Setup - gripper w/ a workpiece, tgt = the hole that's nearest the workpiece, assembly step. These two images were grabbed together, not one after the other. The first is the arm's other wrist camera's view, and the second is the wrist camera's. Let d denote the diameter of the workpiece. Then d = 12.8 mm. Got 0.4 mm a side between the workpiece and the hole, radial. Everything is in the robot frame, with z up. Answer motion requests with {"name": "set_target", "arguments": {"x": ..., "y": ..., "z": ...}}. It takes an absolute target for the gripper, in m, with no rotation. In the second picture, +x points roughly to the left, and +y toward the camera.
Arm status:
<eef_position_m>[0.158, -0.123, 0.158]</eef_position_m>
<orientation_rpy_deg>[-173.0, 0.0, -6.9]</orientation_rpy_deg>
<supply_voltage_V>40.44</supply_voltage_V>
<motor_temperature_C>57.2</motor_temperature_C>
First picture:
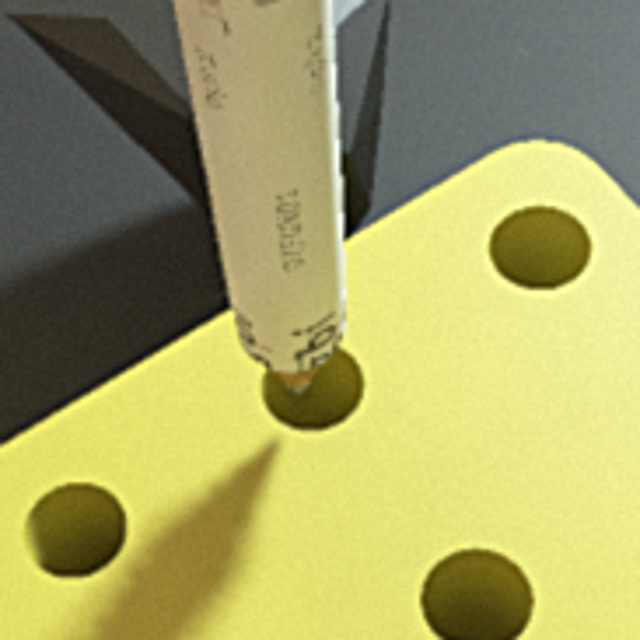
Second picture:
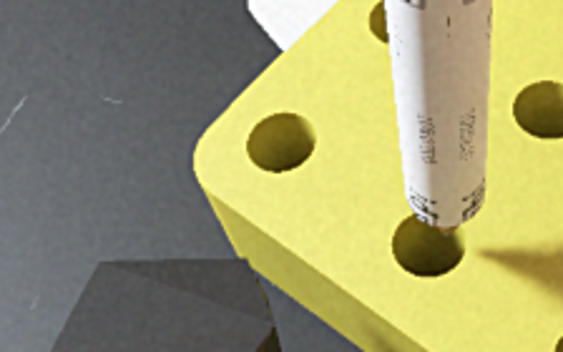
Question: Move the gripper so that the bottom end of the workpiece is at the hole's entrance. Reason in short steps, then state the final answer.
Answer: Now at [0.158, -0.123, 0.158]
Move by [0.003, -0.001, -0.005]
x: 0.158 + 0.003 = 0.161
y: -0.123 - 0.001 = -0.124
z: 0.158 - 0.005 = 0.153
Answer: {"name": "set_target", "arguments": {"x": 0.161, "y": -0.124, "z": 0.153}}
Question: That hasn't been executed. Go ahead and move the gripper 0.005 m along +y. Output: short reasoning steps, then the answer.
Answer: Now at [0.158, -0.123, 0.158]
Move by [0.000, 0.005, 0.000]
x: 0.158 + 0.000 = 0.158
y: -0.123 + 0.005 = -0.118
z: 0.158 + 0.000 = 0.158
Answer: {"name": "set_target", "arguments": {"x": 0.158, "y": -0.118, "z": 0.158}}
